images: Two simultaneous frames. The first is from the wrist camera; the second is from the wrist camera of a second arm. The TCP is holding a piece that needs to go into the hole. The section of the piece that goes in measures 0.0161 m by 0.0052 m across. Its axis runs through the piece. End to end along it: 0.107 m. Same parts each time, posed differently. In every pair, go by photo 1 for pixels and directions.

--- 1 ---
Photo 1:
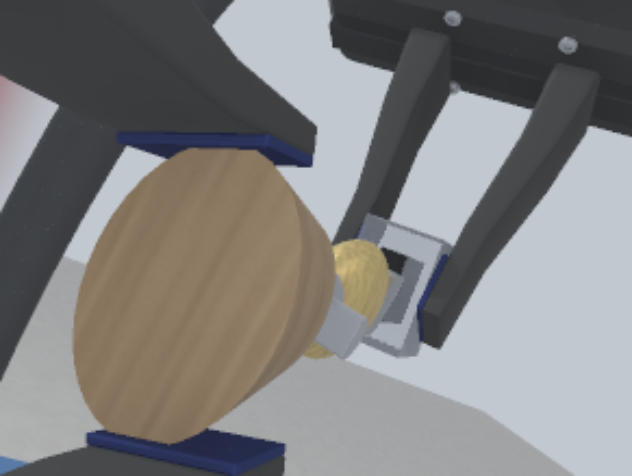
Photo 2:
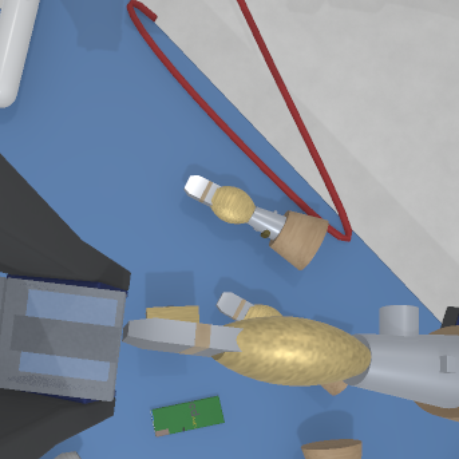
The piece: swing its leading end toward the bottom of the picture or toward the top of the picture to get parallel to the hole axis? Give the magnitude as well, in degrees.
2° down
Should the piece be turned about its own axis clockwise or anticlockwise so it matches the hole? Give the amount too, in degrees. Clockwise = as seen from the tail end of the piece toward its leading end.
9° anticlockwise
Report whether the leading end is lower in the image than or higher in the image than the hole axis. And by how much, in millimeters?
5 mm lower
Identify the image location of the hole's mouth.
(381, 284)
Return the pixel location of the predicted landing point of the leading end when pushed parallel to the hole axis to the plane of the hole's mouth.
(387, 301)
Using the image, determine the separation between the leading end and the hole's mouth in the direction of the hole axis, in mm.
2

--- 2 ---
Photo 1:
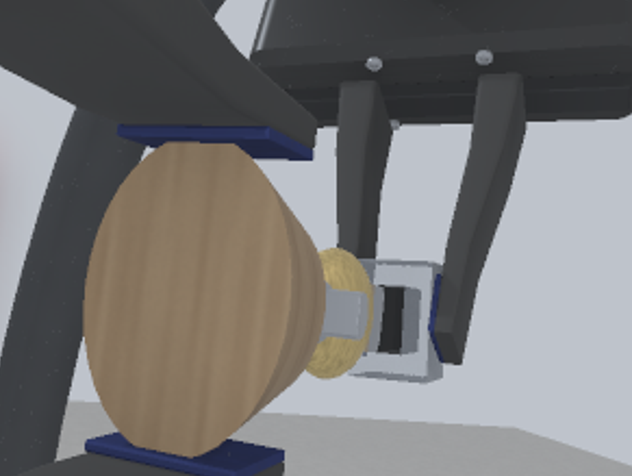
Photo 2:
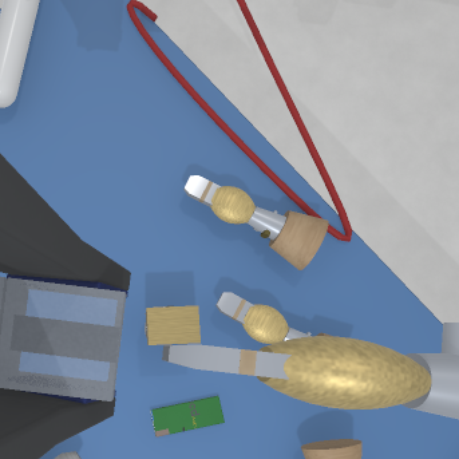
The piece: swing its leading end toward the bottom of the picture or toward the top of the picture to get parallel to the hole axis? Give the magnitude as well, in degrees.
1° up
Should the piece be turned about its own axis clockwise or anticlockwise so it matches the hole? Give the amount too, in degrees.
2° anticlockwise
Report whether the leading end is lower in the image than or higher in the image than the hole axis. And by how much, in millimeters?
0 mm
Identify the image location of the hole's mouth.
(389, 319)
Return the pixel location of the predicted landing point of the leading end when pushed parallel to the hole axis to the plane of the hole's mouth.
(386, 319)
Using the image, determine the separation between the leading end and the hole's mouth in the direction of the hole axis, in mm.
12

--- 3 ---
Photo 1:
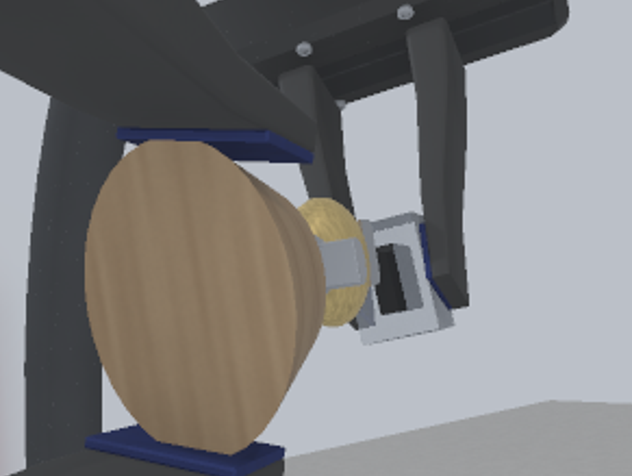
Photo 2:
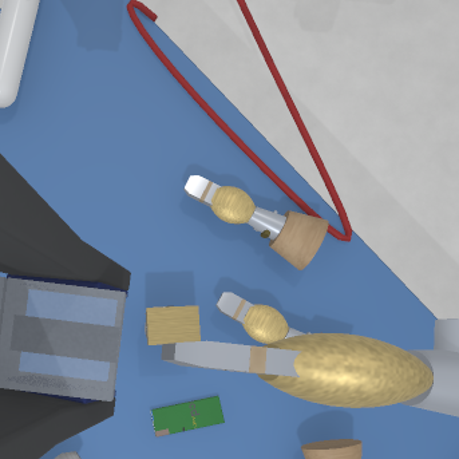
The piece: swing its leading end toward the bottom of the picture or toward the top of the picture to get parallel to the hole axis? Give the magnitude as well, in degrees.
5° down
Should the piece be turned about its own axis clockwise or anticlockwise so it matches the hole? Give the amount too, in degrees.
5° anticlockwise
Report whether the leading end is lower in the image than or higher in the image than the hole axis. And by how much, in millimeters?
7 mm higher
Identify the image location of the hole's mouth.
(386, 279)
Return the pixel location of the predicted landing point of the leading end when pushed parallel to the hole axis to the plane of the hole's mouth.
(379, 252)
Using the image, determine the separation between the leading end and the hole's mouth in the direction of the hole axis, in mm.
11

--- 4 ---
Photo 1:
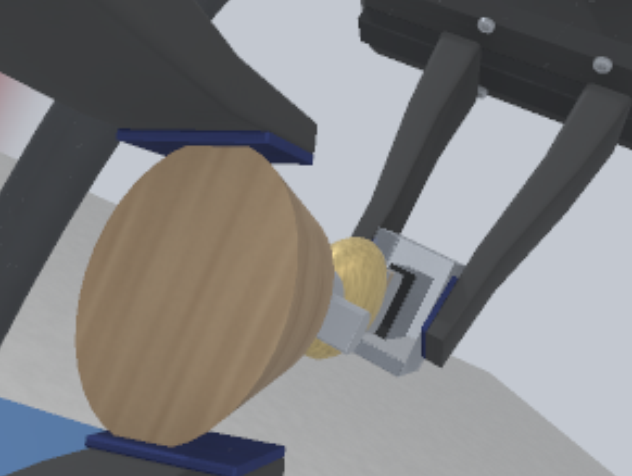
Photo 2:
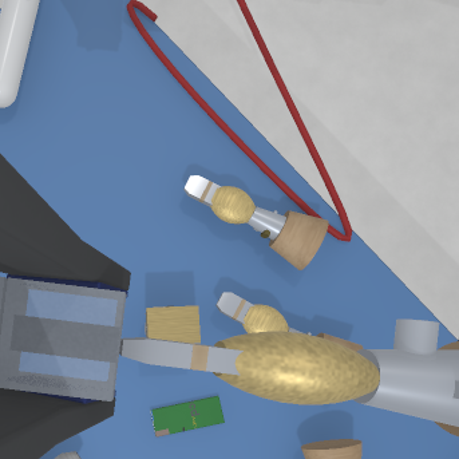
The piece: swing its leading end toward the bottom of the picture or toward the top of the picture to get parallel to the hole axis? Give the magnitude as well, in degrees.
0°
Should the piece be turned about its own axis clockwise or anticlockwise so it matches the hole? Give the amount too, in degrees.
0°
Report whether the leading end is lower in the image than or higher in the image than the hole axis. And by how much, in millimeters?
1 mm higher
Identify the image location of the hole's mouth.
(388, 301)
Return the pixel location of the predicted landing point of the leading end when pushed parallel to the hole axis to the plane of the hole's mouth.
(386, 299)
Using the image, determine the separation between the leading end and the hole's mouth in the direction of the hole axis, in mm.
1

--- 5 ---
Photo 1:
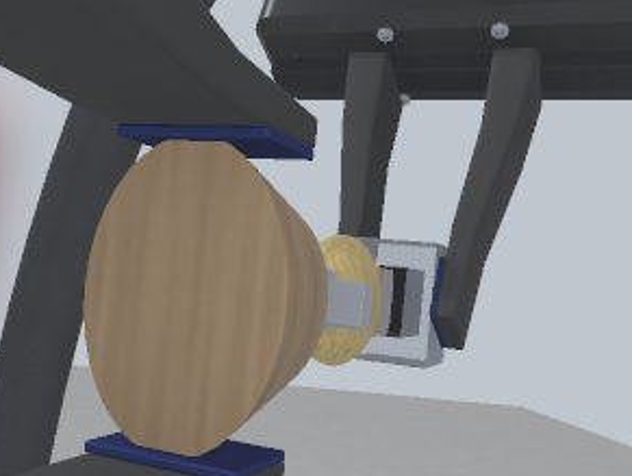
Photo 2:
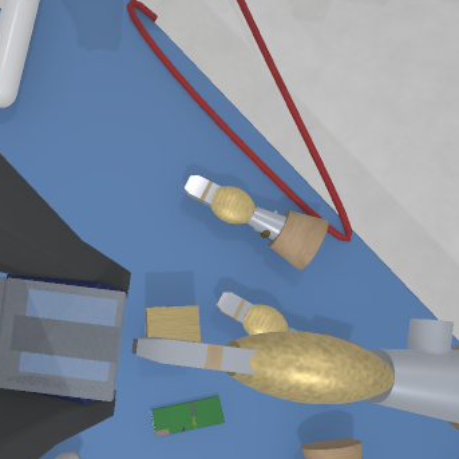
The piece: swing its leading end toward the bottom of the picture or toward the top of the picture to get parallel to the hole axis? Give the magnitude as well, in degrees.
0°
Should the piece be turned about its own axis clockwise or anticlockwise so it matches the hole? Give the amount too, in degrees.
0°
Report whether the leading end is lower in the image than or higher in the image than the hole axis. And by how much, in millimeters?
0 mm
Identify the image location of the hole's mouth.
(389, 301)
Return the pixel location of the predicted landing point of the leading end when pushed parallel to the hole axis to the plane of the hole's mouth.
(389, 301)
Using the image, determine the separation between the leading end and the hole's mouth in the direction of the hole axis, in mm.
4

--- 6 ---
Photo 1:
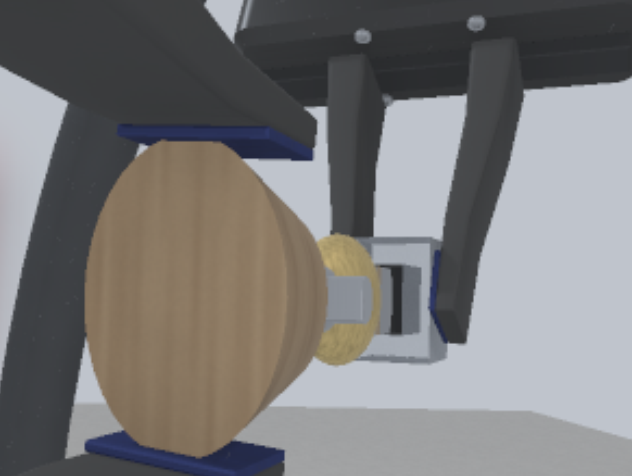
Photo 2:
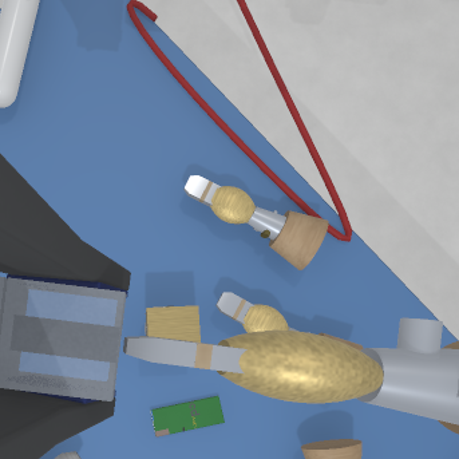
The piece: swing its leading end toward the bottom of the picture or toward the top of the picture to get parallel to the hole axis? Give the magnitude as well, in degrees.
0°
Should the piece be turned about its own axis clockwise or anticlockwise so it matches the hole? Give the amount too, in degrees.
0°
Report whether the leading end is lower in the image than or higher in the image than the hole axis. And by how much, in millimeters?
0 mm
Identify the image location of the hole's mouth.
(387, 299)
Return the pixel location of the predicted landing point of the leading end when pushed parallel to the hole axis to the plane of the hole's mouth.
(387, 301)
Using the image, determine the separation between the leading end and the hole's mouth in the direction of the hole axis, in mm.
2
